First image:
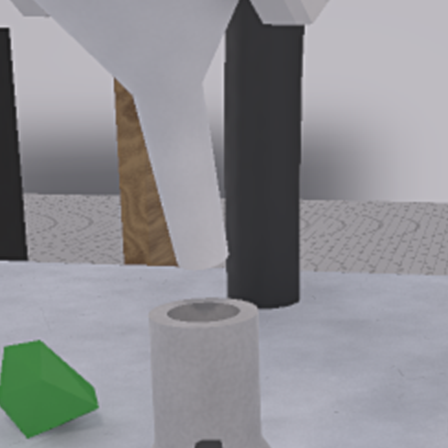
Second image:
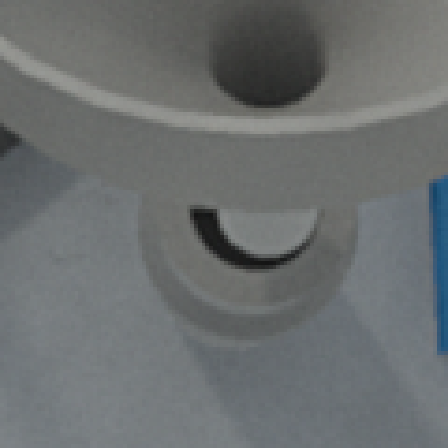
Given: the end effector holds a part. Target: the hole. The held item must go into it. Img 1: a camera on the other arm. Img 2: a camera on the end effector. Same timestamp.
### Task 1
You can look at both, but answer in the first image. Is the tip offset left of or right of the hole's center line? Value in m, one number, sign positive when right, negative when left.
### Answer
0.0002

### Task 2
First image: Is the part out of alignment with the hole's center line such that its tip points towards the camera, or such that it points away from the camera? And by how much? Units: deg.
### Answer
15° away

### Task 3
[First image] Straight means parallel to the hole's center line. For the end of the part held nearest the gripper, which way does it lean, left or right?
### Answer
left

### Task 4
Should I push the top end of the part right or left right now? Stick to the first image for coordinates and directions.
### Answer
Right

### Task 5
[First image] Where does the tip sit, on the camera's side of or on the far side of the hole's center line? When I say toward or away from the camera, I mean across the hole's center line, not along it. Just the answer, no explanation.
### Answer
far side

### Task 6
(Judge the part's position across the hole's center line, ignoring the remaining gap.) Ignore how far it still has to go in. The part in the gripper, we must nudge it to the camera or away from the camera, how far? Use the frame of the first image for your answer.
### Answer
To the camera, 1.5 mm.
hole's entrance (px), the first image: [203, 312]
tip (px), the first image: [202, 257]
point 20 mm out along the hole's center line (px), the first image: [199, 194]
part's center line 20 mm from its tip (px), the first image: [179, 147]
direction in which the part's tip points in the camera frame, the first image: [0.12, 0.87, 0.49]
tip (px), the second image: [268, 207]
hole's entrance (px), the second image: [256, 200]
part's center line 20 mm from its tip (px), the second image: [268, 108]
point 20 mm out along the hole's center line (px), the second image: [263, 178]
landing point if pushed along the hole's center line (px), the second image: [264, 215]
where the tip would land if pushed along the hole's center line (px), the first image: [204, 309]

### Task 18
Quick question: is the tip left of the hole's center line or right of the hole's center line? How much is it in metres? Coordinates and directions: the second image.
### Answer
0.0007 m right

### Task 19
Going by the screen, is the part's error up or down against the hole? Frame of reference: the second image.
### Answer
The error is down on the screen.

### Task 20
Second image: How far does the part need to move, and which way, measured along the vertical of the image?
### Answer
1.3 mm toward the top
